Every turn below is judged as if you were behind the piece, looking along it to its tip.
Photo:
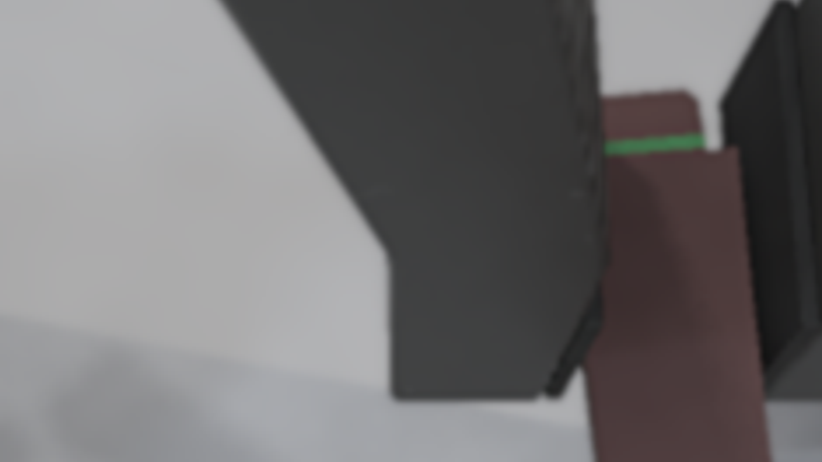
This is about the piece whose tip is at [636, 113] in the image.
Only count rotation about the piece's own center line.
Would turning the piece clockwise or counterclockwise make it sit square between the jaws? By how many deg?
Clockwise, 8.9 deg
